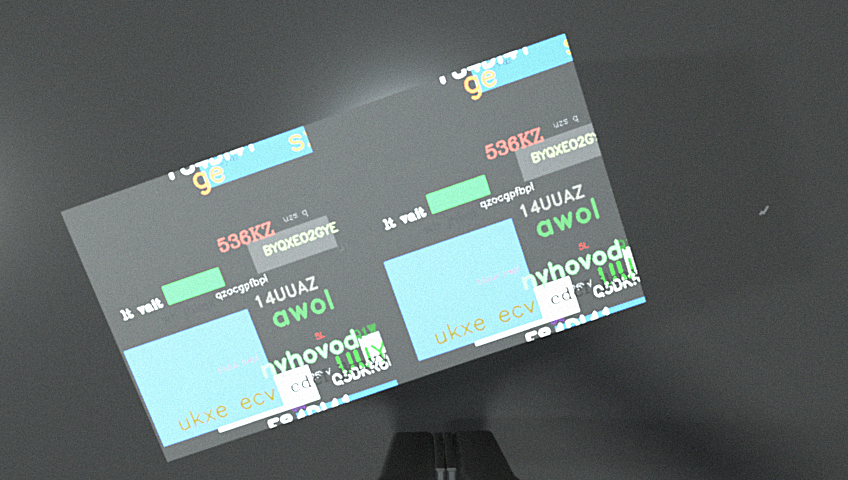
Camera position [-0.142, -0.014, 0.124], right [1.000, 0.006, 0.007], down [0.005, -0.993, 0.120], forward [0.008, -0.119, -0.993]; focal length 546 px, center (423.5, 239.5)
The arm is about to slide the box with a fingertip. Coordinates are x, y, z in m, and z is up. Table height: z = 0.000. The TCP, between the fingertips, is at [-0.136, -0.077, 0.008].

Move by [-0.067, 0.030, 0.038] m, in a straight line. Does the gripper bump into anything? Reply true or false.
true

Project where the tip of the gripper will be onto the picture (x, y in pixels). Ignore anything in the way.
[9, 389]

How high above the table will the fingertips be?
0.045 m
